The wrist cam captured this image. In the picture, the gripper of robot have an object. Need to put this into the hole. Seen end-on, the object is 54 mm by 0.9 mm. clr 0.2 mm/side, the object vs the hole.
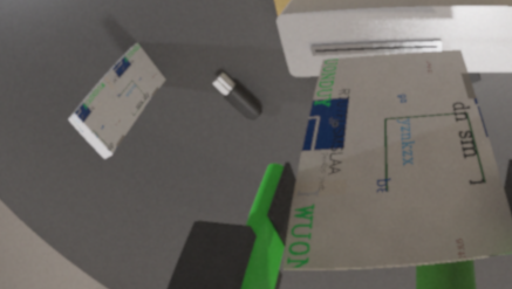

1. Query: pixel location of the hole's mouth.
(374, 48)

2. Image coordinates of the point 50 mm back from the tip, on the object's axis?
(394, 148)

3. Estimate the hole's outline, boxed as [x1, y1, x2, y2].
[317, 45, 435, 52]

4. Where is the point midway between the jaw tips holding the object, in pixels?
(398, 182)

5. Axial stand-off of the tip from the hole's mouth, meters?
0.0162 m

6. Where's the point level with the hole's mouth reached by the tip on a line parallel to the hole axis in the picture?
(394, 34)

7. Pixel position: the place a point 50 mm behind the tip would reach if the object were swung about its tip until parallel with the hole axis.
(379, 149)

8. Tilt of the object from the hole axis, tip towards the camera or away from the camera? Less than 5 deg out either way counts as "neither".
neither

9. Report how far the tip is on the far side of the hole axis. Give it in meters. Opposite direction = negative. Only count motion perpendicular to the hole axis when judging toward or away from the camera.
-0.0085

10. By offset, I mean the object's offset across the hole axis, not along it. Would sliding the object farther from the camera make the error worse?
No

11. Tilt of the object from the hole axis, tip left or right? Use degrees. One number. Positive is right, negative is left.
-5
